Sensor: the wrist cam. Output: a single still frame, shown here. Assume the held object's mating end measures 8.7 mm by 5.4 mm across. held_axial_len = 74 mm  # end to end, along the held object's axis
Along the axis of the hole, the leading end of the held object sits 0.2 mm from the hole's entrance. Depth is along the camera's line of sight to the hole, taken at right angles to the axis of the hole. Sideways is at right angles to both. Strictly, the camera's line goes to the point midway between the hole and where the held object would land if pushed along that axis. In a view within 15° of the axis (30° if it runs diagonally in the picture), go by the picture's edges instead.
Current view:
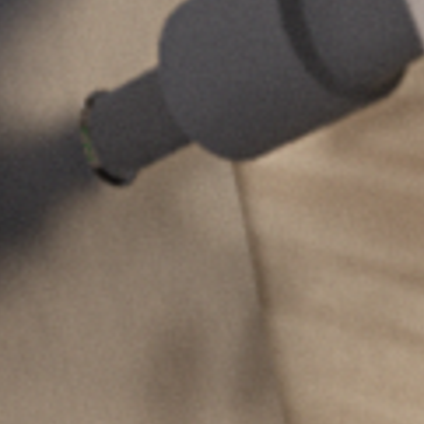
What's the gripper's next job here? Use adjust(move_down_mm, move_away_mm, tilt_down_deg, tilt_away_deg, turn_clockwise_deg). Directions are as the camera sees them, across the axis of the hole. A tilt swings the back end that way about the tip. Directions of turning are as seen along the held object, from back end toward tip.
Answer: adjust(0.0, 0.0, 0, 0, 0)

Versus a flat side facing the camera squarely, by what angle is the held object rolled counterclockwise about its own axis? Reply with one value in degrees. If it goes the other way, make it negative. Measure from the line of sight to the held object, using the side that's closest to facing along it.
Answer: -22

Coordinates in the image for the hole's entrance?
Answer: (111, 138)

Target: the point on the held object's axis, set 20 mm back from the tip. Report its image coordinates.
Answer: (233, 73)

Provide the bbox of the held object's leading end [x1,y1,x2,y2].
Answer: [88, 98, 134, 176]

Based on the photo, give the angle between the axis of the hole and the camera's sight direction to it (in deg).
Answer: 38

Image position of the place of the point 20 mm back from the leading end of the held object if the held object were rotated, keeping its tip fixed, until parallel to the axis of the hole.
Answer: (233, 72)

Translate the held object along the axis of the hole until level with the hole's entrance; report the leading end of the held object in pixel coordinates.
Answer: (111, 137)
